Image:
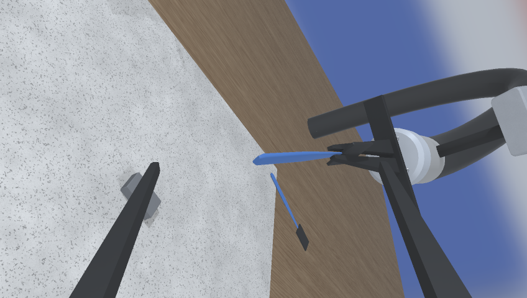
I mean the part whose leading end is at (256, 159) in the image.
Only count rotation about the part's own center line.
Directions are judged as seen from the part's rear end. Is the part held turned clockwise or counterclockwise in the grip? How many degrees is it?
clockwise, 18°
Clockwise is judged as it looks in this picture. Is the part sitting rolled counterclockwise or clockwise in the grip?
counterclockwise
